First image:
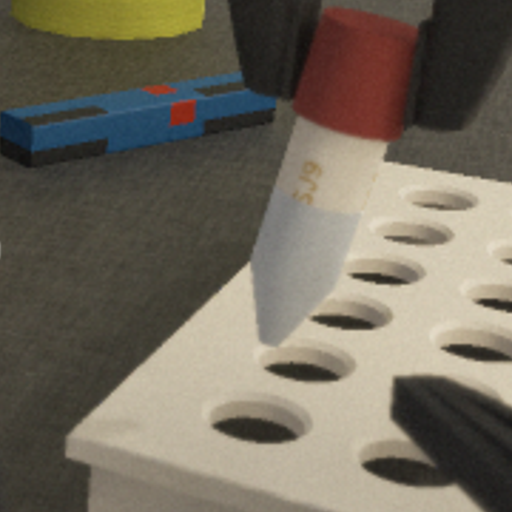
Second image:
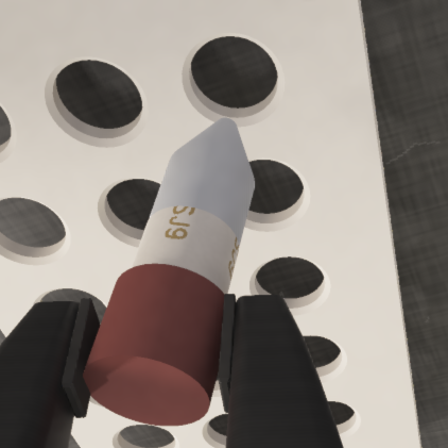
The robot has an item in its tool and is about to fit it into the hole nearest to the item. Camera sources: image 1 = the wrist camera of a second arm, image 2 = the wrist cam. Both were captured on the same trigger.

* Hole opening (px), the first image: (256, 416)
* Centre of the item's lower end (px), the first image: (268, 342)
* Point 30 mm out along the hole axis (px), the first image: (279, 239)
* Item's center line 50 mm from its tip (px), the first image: (378, 27)
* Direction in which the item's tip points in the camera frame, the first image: [-0.20, 0.88, 0.42]
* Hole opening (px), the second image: (233, 82)
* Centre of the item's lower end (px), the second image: (226, 126)
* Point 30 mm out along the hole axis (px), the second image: (223, 191)
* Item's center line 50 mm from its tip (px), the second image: (147, 391)
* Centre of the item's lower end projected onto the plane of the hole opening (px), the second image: (231, 82)
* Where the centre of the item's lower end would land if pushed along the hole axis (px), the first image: (259, 417)
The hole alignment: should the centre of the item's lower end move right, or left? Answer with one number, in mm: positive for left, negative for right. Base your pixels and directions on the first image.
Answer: 0
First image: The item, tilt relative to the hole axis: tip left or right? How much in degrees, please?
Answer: Left, 11°
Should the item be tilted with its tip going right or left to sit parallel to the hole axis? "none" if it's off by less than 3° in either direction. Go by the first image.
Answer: Right
